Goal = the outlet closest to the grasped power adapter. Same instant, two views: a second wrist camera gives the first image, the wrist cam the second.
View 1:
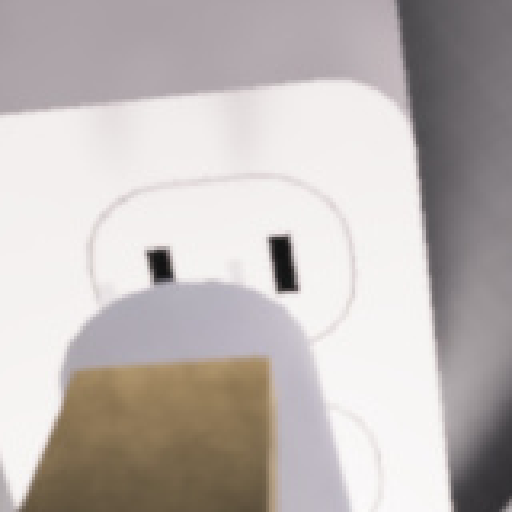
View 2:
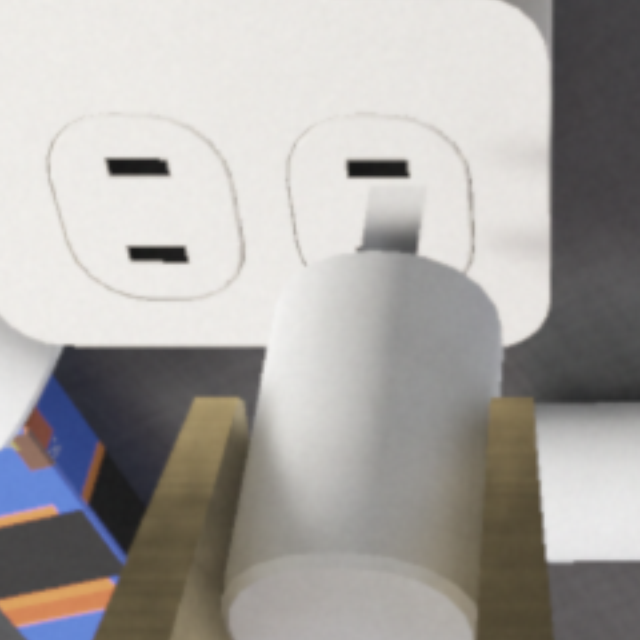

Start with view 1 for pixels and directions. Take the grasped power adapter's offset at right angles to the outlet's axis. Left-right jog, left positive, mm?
-4.8 mm
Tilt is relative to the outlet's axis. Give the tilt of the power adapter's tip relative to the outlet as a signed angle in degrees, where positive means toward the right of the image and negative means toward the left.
-7°
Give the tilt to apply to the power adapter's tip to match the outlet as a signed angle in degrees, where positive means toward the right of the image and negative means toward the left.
+7°
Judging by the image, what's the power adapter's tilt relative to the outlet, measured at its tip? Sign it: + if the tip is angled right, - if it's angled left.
-7°
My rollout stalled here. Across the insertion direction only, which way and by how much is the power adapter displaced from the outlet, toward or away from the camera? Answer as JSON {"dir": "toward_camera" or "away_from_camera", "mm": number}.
{"dir": "toward_camera", "mm": 2.7}
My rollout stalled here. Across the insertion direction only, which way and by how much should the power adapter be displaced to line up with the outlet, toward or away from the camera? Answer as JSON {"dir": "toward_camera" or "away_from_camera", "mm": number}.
{"dir": "away_from_camera", "mm": 2.7}
